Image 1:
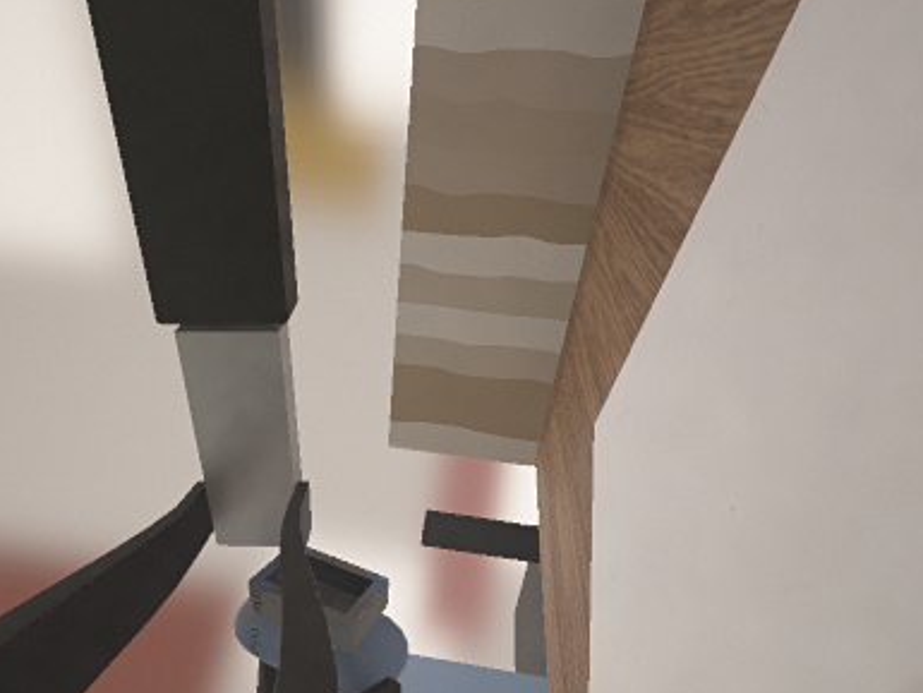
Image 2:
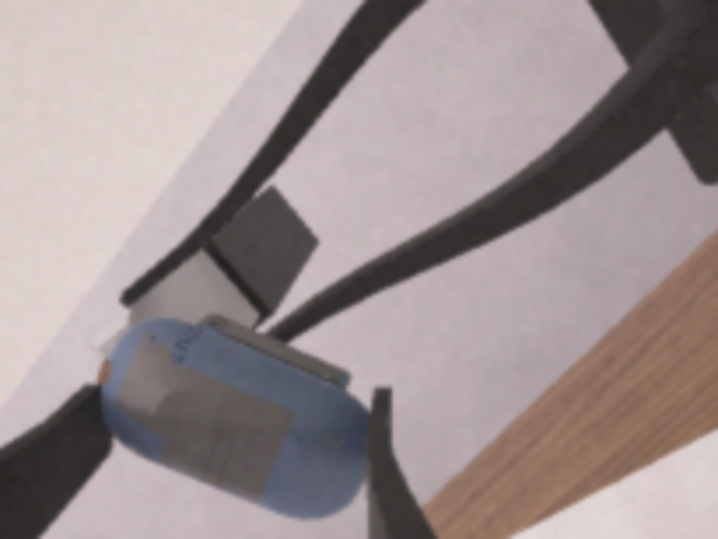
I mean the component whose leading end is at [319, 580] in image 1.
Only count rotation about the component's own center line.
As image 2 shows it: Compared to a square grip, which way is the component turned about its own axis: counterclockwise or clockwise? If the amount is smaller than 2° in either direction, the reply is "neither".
clockwise

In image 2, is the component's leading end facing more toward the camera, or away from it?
away
